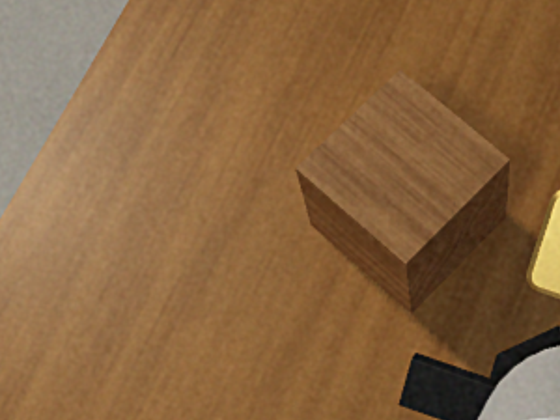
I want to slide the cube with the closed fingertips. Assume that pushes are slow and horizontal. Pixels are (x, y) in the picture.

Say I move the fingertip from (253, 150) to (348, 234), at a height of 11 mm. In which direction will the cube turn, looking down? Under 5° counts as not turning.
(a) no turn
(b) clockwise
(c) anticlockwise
c
